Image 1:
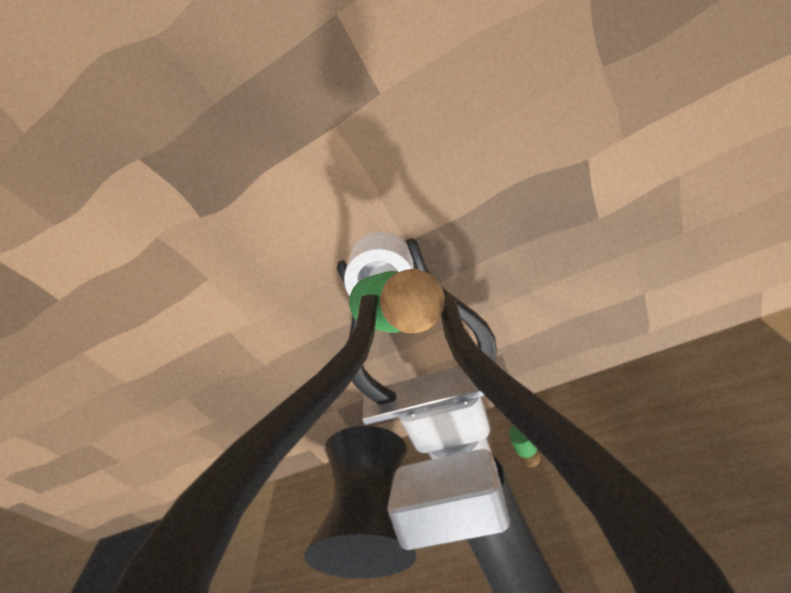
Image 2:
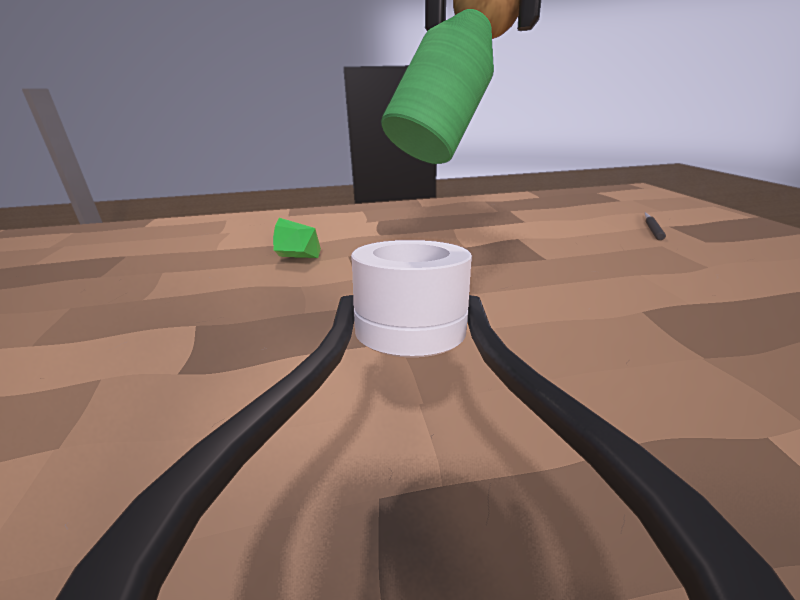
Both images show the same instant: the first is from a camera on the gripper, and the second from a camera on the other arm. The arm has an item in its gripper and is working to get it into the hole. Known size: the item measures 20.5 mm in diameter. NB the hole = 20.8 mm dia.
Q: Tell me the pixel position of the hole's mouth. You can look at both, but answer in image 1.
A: [379, 281]
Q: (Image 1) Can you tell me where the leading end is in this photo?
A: [374, 302]
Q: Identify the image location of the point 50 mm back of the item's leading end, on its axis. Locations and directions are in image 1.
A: [422, 300]
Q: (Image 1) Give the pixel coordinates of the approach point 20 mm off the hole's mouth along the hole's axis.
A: [377, 302]
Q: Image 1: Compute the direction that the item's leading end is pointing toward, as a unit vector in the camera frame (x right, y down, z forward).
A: [-0.31, 0.02, 0.95]
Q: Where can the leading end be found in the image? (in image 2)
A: [415, 141]
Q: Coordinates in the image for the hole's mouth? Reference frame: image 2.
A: [411, 252]
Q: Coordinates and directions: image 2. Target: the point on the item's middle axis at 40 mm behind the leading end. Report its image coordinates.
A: [483, 7]
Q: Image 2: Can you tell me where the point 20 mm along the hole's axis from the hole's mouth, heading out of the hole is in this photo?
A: [412, 174]
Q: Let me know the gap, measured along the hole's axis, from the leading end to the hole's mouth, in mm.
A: 28 mm
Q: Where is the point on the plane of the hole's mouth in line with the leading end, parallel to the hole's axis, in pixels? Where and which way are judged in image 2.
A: [414, 248]
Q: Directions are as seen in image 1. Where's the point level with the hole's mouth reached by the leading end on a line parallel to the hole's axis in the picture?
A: [377, 272]
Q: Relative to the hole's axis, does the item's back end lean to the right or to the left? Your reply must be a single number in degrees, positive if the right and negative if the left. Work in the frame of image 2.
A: 25.8
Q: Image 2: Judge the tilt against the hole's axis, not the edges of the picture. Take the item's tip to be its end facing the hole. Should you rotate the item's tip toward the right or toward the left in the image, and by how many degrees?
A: Toward the right, 25.8°
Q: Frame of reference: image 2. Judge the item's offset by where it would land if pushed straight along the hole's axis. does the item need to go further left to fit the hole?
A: yes
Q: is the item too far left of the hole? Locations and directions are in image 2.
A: no
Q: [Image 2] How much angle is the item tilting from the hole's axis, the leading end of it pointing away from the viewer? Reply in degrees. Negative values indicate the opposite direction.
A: -23.6
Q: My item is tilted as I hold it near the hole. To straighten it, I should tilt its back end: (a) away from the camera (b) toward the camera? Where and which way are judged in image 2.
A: b
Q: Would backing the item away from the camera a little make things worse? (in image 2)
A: Yes
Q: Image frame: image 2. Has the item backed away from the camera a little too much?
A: Yes
